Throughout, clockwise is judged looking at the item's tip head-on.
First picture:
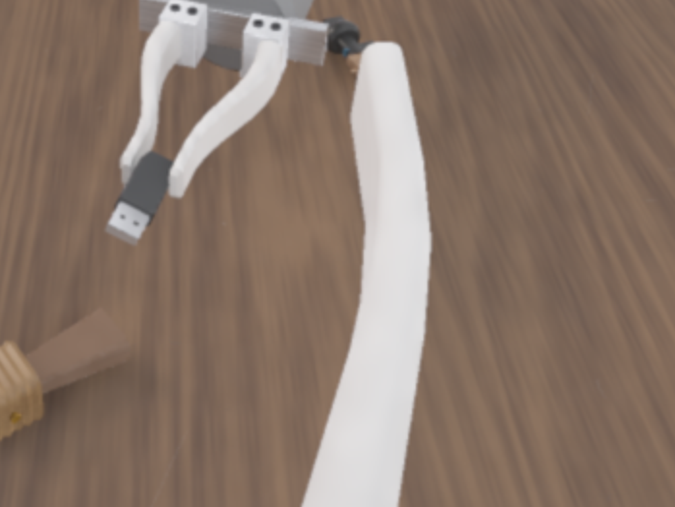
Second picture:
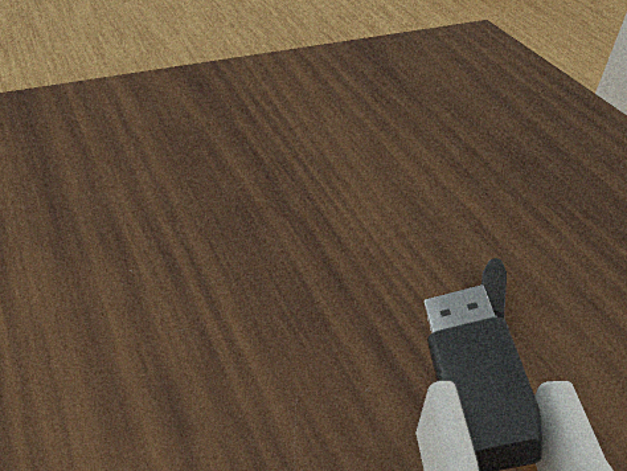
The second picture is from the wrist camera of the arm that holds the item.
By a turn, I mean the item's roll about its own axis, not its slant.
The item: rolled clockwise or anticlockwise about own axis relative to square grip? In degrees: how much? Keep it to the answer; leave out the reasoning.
Clockwise, 19°
